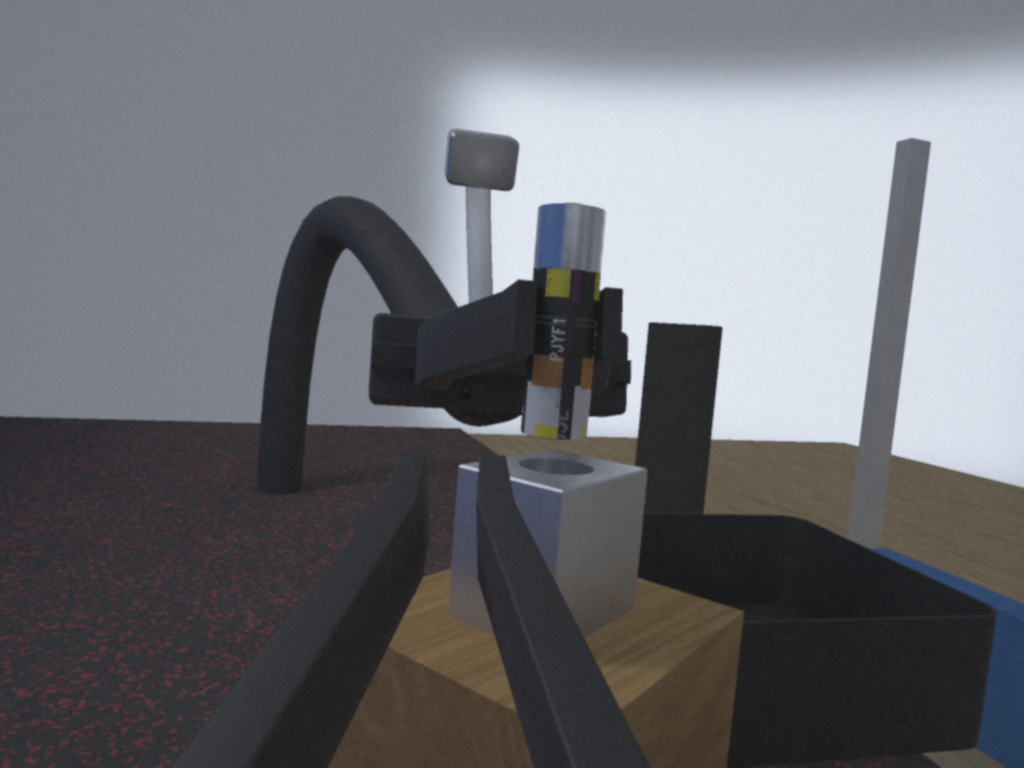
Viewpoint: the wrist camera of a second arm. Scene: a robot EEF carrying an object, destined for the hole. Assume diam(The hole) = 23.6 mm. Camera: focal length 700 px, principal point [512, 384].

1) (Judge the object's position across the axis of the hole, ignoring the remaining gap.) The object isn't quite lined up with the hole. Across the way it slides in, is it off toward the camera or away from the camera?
away
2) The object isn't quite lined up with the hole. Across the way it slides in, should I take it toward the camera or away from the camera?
toward
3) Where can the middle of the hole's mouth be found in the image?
[556, 466]
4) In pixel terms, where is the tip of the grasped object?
[553, 434]
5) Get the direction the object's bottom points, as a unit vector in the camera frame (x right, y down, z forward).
[-0.08, 0.99, 0.09]
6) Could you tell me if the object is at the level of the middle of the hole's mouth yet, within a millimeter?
no
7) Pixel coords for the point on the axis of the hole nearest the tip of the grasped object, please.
[559, 437]
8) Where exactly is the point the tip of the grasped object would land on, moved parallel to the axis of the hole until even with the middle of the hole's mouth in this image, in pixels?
[550, 463]
